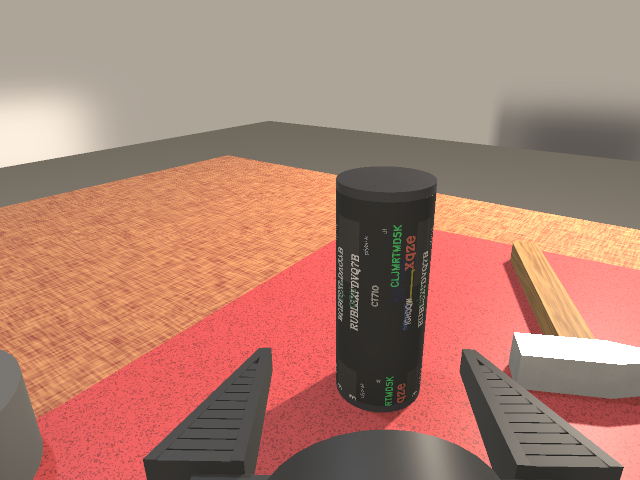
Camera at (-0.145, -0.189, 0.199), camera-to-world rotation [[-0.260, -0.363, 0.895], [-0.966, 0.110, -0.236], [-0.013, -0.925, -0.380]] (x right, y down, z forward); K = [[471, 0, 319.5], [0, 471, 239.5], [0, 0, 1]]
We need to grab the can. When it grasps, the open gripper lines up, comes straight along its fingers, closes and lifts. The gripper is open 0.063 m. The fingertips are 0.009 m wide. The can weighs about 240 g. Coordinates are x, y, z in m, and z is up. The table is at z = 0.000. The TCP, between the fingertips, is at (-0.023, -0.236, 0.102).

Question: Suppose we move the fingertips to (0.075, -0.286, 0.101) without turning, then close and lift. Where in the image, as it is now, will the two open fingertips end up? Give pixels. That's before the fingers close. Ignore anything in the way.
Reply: (332, 239) and (448, 239)

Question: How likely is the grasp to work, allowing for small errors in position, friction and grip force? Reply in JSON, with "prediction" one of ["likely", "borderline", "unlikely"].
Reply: {"prediction": "likely"}
